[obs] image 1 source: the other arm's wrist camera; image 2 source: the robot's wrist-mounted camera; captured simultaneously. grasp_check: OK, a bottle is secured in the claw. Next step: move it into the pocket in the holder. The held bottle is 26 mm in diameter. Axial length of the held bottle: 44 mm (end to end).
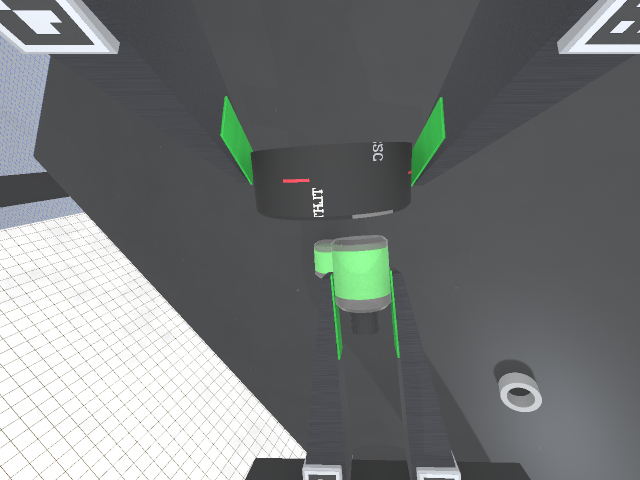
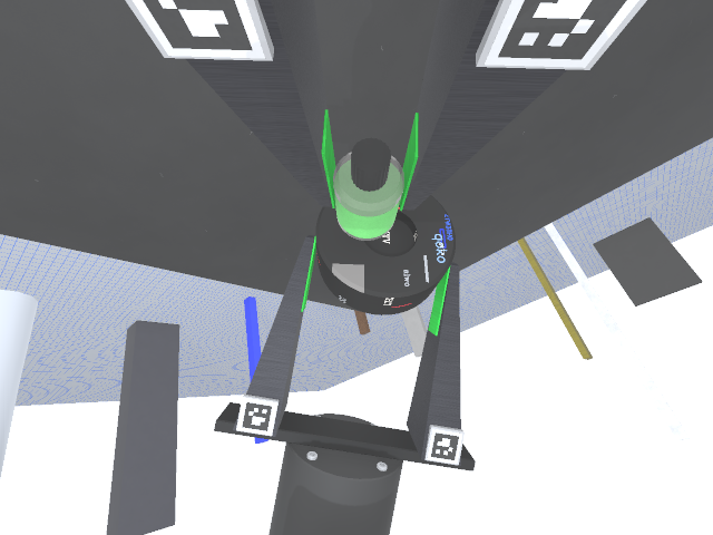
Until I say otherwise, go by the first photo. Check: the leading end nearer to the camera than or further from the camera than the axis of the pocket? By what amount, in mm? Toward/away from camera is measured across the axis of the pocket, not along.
Nearer, 2.3 mm
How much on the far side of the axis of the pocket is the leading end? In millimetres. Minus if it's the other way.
-2.3
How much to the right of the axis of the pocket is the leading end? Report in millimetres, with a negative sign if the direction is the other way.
12.8
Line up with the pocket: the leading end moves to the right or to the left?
Left
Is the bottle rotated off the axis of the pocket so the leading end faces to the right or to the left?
Left
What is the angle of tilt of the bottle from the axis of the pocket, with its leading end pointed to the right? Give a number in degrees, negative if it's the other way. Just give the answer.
-2
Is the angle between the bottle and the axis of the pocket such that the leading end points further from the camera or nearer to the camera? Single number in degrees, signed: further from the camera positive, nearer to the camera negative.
10
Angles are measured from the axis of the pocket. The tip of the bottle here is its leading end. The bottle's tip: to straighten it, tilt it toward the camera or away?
Toward, by 10°.
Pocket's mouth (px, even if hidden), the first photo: (329, 207)
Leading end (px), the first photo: (358, 237)
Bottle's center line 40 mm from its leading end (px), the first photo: (364, 321)
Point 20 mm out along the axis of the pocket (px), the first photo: (331, 248)
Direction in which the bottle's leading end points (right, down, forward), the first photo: [-0.08, -0.99, -0.07]
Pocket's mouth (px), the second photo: (389, 231)
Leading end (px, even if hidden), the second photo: (365, 215)
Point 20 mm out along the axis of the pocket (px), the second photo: (396, 207)
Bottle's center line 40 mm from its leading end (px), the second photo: (370, 162)
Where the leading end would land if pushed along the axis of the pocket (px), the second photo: (363, 232)
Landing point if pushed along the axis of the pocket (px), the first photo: (357, 206)
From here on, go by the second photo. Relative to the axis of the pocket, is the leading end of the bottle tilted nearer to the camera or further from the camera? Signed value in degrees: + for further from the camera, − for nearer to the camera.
10
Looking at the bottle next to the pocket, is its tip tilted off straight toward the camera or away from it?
Its tip is tilted off away from the camera.
